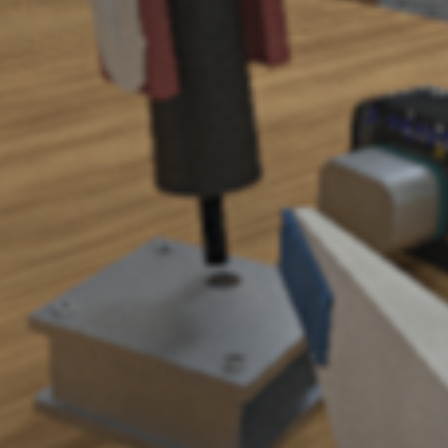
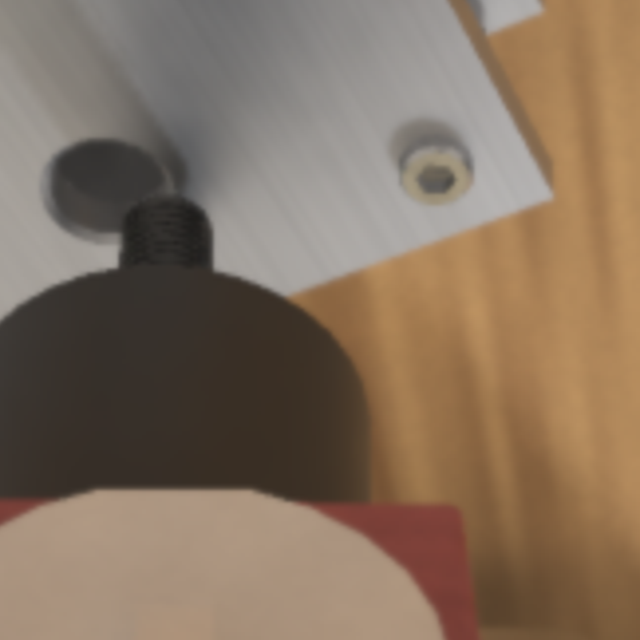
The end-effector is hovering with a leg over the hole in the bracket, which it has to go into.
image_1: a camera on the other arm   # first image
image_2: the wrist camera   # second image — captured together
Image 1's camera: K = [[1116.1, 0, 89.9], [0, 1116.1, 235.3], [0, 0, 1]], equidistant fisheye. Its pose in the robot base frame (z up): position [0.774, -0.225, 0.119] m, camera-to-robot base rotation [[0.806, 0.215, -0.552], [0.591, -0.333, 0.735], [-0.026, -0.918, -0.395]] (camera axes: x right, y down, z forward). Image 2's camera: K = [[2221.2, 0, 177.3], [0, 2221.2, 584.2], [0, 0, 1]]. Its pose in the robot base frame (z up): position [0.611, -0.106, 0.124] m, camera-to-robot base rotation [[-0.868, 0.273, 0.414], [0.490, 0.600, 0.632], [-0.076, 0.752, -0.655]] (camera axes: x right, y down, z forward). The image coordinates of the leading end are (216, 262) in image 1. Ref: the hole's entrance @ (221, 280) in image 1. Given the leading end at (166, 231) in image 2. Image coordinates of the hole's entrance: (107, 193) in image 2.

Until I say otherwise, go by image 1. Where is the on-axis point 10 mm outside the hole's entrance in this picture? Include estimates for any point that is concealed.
(223, 237)

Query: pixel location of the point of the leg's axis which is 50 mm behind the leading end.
(194, 40)

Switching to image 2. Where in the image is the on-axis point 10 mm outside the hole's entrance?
(91, 298)

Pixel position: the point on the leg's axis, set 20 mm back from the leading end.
(160, 437)

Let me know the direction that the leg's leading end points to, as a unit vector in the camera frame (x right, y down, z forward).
[0.01, -0.69, 0.72]

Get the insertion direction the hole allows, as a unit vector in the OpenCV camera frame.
[0.08, -0.75, 0.66]

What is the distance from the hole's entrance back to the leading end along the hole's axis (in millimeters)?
2.4 mm

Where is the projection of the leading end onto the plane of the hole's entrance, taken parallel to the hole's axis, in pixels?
(169, 207)

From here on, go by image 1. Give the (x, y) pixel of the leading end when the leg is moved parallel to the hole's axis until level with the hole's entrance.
(216, 272)

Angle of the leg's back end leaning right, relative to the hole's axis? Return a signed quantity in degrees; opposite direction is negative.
-6

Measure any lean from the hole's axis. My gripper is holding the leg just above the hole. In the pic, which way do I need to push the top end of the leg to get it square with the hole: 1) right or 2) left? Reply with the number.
1

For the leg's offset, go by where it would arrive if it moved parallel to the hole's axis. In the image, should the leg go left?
No

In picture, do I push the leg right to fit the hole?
Yes

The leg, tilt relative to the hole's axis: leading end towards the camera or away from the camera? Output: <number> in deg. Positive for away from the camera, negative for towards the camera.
-1

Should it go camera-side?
Yes.

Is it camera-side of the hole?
No.
